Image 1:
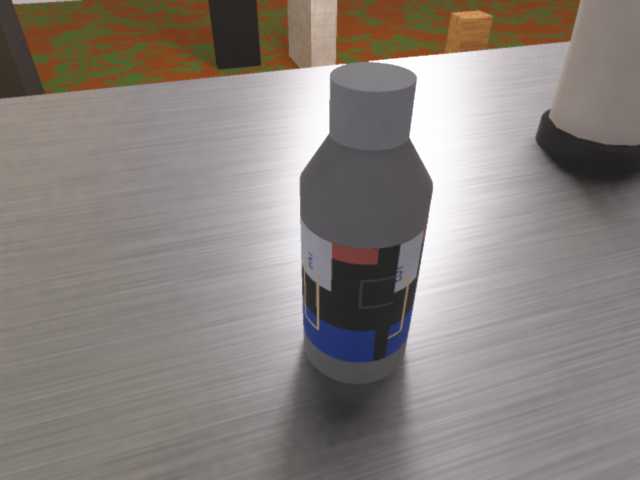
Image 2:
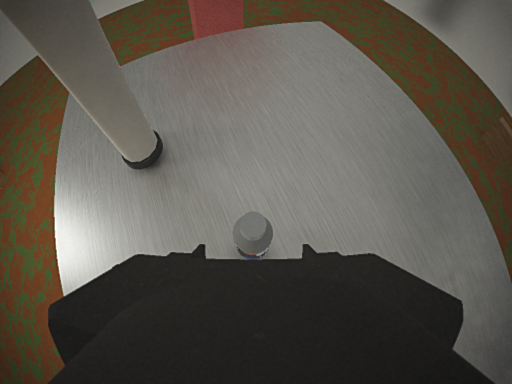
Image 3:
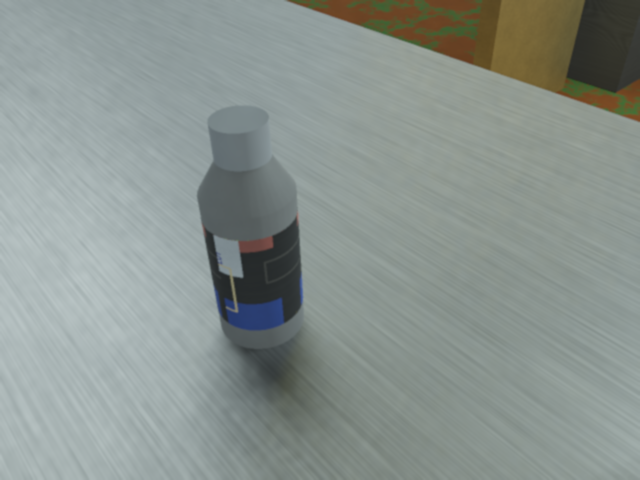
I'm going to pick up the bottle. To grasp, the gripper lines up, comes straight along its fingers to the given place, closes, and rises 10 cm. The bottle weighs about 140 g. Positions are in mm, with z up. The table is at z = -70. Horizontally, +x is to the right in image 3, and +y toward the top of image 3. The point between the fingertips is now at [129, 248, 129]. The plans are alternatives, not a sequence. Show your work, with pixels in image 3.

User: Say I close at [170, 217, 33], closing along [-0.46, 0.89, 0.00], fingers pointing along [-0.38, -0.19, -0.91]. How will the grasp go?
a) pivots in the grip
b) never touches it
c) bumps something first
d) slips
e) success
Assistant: Open fingertips: [274, 124] and [333, 185]
Their height above the table: 103 mm
Way in: clear.
Between the pads: nothing. They close 8 mm short of it.
Answer: b

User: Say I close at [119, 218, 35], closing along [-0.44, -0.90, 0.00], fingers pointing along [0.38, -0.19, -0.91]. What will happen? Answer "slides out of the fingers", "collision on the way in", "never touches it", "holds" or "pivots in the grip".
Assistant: Open fingertips: [156, 186] and [236, 122]
Their height above the table: 105 mm
Way in: clear.
Between the pads: nothing. They close 5 mm to the side of it.
Answer: never touches it
